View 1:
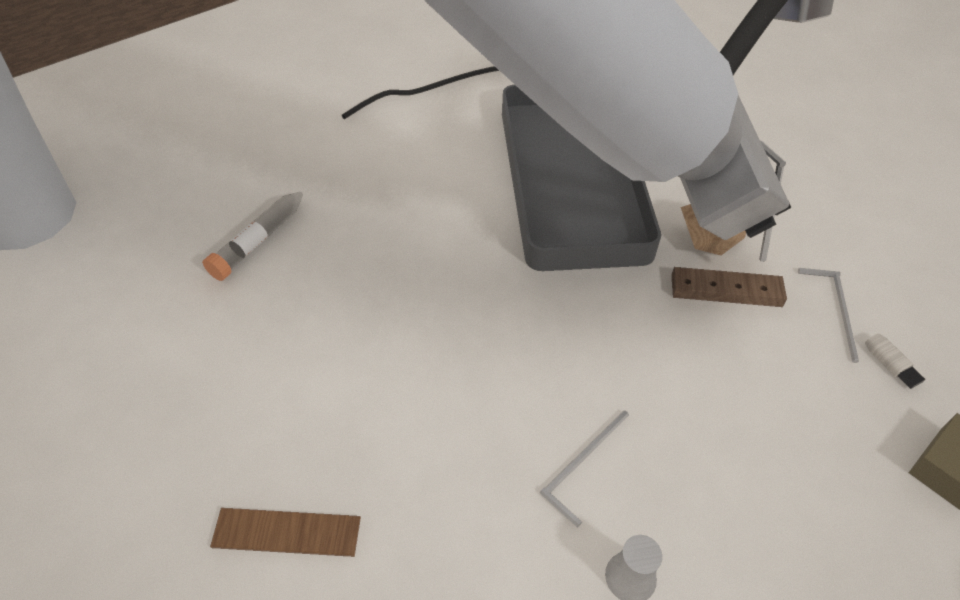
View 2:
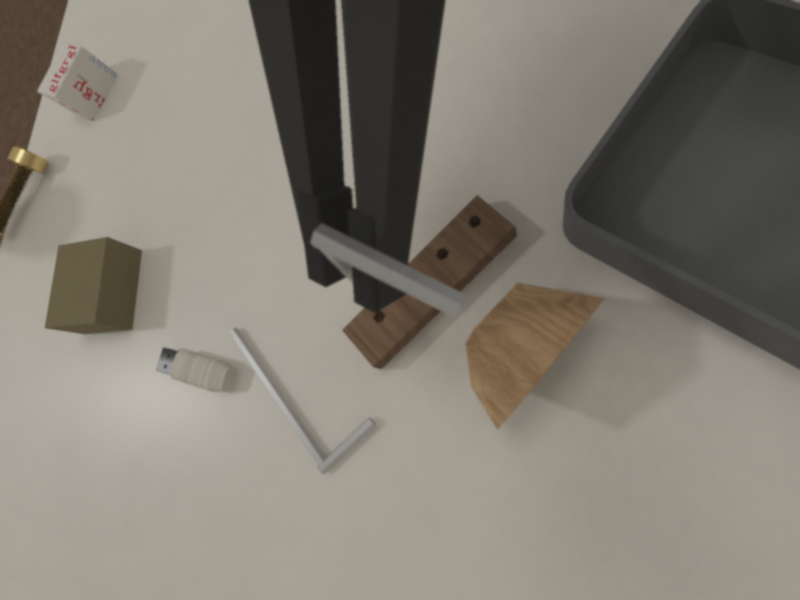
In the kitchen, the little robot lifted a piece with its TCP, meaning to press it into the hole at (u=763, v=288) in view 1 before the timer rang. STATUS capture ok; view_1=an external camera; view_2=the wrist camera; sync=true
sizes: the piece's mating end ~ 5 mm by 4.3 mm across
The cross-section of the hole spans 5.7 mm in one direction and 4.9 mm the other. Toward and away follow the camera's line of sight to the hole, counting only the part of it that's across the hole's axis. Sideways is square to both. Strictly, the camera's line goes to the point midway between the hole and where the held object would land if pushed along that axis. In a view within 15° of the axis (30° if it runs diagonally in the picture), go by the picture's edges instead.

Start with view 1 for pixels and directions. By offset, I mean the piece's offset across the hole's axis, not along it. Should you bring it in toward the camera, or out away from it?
In toward the camera
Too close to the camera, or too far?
Too far.
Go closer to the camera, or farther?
Closer.
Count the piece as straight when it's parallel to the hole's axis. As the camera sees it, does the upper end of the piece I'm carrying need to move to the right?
Yes
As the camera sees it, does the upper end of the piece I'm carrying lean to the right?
No
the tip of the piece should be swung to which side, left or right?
left
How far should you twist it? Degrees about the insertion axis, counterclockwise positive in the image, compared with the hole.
-19
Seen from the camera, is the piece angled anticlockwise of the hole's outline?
Yes
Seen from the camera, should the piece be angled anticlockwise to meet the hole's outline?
No
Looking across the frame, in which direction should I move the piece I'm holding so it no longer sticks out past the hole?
To the right.
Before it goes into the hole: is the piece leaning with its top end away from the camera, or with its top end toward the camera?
away
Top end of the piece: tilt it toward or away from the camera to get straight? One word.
toward
